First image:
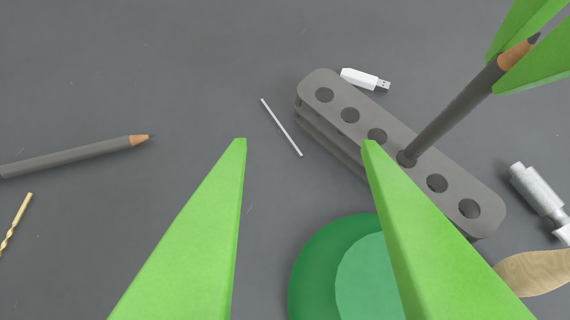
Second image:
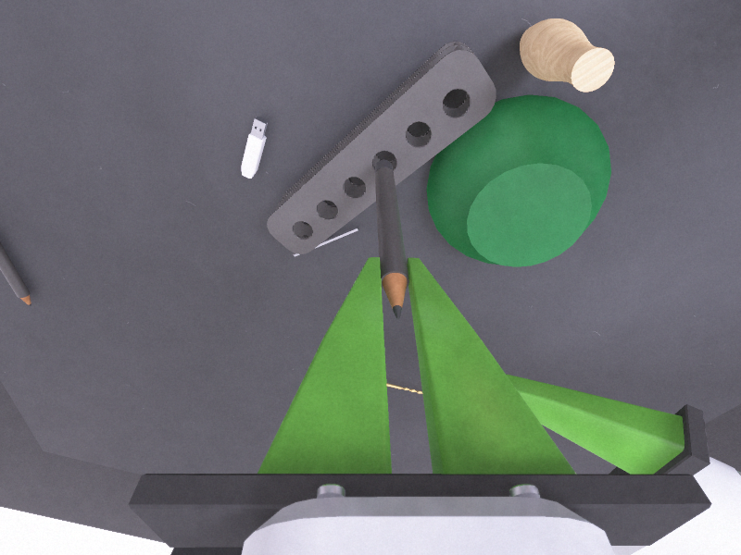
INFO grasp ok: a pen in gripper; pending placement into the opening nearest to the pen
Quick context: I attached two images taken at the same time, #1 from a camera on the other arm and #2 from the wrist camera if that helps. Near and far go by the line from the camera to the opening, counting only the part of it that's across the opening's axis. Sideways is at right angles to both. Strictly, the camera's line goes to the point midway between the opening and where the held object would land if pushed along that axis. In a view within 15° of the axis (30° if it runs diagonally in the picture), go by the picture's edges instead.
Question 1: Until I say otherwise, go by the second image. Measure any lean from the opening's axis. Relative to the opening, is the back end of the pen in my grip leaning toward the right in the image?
Yes

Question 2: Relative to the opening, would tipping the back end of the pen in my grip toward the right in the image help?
No
